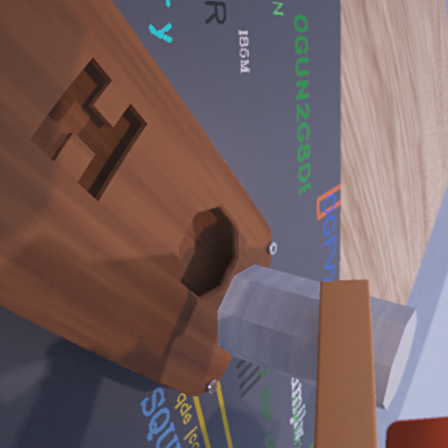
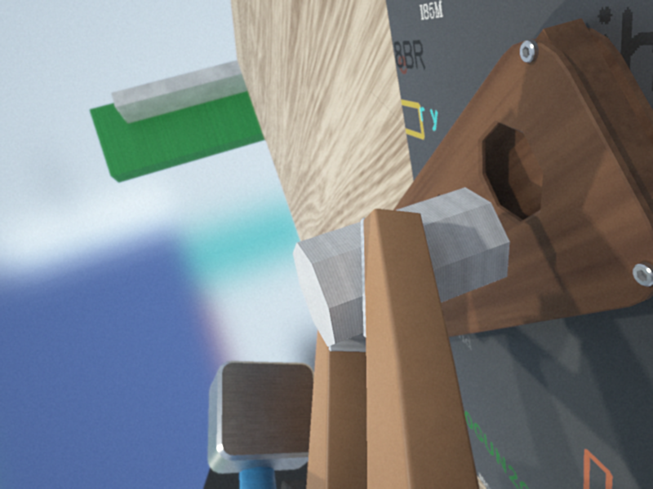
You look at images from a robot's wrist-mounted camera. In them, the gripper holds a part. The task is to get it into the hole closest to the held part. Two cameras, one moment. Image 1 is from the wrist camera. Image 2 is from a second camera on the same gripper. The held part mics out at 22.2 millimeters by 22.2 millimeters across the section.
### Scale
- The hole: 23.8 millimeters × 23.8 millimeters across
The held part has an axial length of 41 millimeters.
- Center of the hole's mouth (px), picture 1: [211, 252]
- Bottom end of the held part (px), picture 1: [243, 310]
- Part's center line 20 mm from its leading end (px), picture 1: [314, 333]
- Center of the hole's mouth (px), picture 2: [507, 173]
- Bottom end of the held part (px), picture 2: [476, 236]
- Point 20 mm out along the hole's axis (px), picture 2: [435, 197]
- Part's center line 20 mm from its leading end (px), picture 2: [400, 263]
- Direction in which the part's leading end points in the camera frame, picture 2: [0.92, -0.31, 0.24]
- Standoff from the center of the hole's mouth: 15.6 mm
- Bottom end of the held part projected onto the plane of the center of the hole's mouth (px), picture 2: [533, 216]
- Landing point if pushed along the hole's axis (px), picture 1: [196, 297]
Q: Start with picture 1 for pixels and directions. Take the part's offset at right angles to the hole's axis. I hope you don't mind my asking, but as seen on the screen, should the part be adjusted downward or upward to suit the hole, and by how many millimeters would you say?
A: Upward, 12.7 mm
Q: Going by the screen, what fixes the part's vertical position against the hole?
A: Bring it higher
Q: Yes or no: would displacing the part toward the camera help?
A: No
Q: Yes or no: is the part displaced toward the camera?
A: Yes
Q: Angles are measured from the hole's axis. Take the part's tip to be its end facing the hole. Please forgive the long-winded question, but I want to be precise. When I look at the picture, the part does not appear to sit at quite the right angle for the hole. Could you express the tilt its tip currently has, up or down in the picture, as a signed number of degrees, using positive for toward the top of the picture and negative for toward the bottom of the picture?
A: +1.9°
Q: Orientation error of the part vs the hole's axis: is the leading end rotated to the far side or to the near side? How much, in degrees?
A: 3.7° to the near side
